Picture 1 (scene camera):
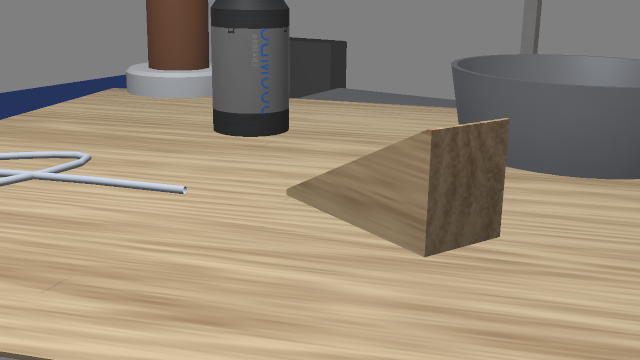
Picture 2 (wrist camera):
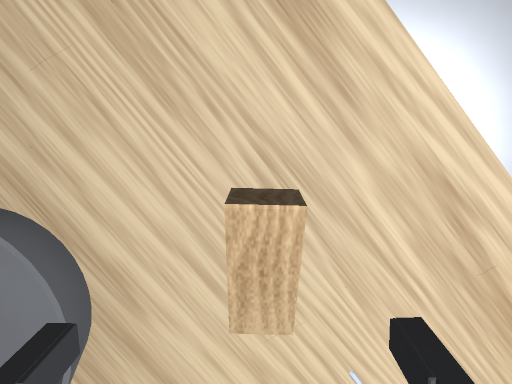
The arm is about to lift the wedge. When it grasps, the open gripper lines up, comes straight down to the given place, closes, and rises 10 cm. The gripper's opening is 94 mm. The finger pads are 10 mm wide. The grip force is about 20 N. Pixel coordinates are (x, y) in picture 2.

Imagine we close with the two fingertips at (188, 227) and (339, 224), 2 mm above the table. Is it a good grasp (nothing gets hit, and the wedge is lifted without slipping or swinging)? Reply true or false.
true
